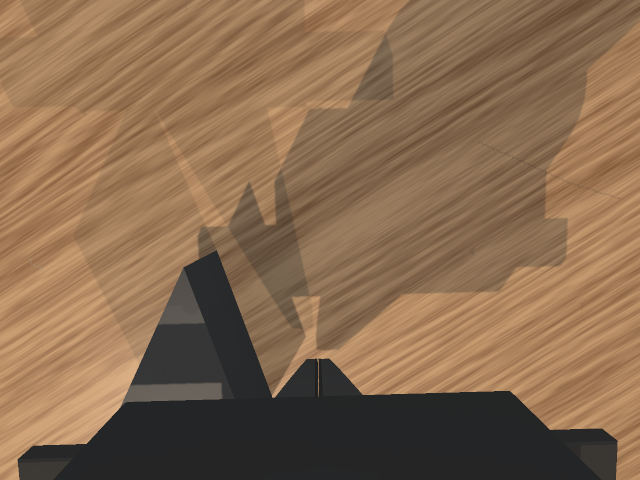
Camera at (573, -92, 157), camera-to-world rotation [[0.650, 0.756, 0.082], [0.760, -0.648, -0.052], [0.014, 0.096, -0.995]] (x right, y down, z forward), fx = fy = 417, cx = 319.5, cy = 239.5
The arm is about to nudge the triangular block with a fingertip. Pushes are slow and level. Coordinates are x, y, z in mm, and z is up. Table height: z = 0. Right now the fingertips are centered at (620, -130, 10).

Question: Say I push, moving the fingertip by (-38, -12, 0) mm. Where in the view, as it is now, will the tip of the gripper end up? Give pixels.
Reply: (224, 310)

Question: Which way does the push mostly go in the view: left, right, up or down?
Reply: left

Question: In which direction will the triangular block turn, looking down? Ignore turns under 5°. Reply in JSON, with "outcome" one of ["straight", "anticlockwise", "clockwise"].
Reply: {"outcome": "anticlockwise"}
